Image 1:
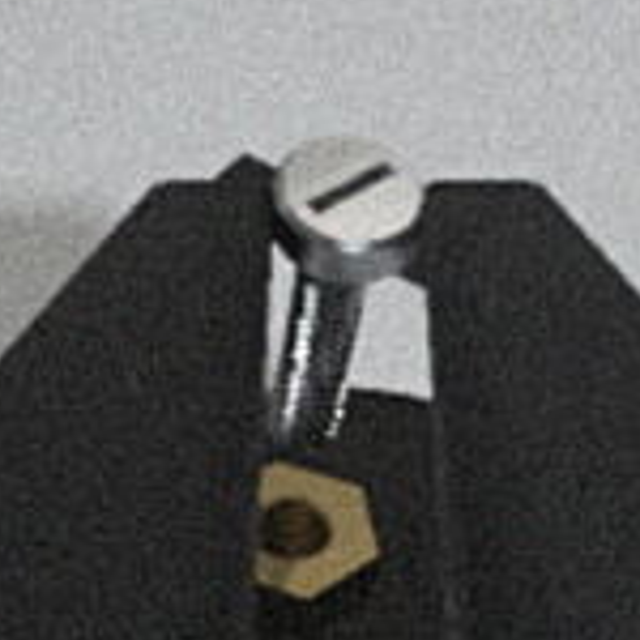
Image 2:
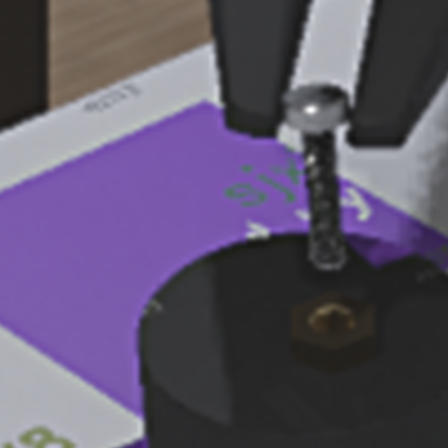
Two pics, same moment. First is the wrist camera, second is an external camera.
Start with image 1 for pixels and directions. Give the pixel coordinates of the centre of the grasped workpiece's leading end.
(300, 425)
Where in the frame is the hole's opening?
(291, 527)
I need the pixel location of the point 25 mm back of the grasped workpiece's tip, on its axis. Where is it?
(350, 193)
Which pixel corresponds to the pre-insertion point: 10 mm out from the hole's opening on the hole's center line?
(298, 432)
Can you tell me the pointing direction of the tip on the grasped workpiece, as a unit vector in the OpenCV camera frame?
[-0.14, 0.64, 0.76]
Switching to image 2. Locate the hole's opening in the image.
(332, 320)
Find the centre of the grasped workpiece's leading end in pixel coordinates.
(329, 261)
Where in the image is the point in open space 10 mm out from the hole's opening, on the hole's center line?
(330, 264)
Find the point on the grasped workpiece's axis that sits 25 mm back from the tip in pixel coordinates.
(315, 98)
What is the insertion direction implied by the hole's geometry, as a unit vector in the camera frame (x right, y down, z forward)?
[0.05, 0.81, 0.58]
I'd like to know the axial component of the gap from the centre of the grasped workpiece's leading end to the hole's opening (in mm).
10.6 mm
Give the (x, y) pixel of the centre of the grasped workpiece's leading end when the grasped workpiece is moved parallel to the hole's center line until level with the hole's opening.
(331, 321)
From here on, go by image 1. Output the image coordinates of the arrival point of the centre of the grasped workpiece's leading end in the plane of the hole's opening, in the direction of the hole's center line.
(293, 526)
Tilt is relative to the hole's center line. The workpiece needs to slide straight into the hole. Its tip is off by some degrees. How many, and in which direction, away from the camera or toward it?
11 degrees, away from the camera.
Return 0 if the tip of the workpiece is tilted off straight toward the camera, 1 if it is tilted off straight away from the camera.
1
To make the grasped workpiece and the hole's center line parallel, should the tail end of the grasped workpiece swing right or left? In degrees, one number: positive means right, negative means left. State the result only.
-5
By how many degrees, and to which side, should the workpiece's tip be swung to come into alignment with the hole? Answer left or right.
5 degrees, right
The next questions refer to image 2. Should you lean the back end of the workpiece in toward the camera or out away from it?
toward
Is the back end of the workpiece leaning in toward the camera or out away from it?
away
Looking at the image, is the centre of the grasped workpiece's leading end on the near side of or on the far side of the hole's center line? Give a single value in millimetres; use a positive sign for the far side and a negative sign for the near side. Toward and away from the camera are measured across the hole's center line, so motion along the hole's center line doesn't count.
-0.1
